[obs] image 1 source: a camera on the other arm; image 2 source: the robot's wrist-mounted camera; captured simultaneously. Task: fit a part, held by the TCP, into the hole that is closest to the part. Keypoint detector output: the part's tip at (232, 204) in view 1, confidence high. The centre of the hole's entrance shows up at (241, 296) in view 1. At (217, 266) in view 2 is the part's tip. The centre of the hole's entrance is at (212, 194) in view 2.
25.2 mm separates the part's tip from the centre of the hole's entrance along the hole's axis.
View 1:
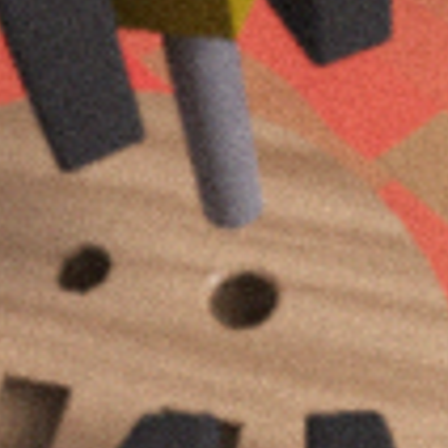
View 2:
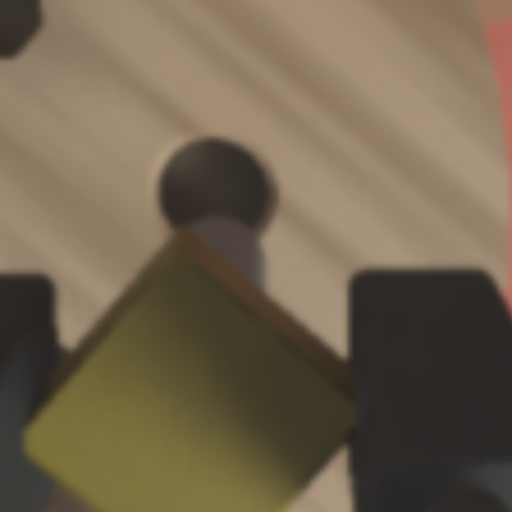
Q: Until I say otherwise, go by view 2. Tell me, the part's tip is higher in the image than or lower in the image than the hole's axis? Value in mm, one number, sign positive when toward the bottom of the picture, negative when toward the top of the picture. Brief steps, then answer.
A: Leading end at (217, 266), hole at (212, 194)
Gap along the axis ≈ 25.2 mm
Pushed straight in, it lands at (225, 213)
Its miss has a component of 18.7 px toward the bottom of the picture
Scale that way ≈ 10.11 px/mm
Offset = 18.7 / 10.11 = 1.8 mm
=> 1.8
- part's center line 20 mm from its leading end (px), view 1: (212, 104)
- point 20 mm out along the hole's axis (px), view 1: (224, 221)
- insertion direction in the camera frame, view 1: [0.02, 0.46, 0.89]
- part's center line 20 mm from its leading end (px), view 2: (208, 322)
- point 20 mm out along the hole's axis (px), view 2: (204, 233)
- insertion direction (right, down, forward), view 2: [-0.05, -0.18, 0.98]
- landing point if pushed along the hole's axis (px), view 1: (253, 302)
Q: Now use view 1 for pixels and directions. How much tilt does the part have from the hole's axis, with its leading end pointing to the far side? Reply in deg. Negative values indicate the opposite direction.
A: 0
